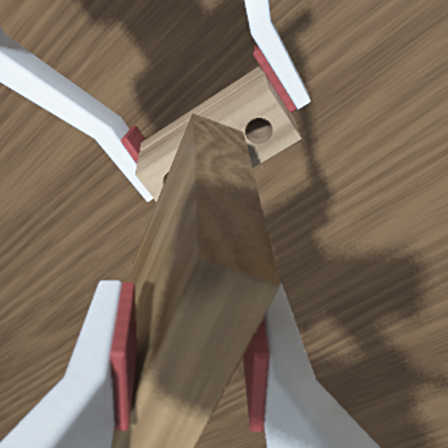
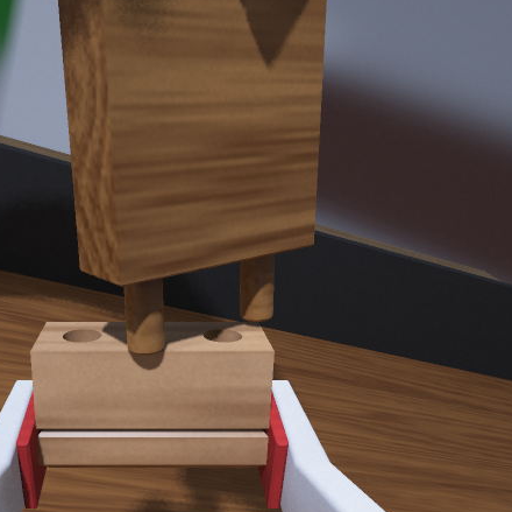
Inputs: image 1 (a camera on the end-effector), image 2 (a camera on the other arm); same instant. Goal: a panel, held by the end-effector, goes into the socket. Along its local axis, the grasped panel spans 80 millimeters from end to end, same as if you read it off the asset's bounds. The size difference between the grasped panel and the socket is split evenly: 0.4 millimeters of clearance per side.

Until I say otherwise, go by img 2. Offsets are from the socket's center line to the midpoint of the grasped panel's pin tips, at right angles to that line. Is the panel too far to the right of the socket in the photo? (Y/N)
Y

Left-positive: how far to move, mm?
9.6 mm

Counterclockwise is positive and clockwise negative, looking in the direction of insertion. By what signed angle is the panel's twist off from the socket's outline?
+34°

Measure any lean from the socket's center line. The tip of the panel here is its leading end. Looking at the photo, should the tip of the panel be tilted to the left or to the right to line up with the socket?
To the left.

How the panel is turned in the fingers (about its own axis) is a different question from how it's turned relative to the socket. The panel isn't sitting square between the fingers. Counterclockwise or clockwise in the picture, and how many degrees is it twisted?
Clockwise, 21°

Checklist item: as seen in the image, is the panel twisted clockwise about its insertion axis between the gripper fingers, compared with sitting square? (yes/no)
Yes
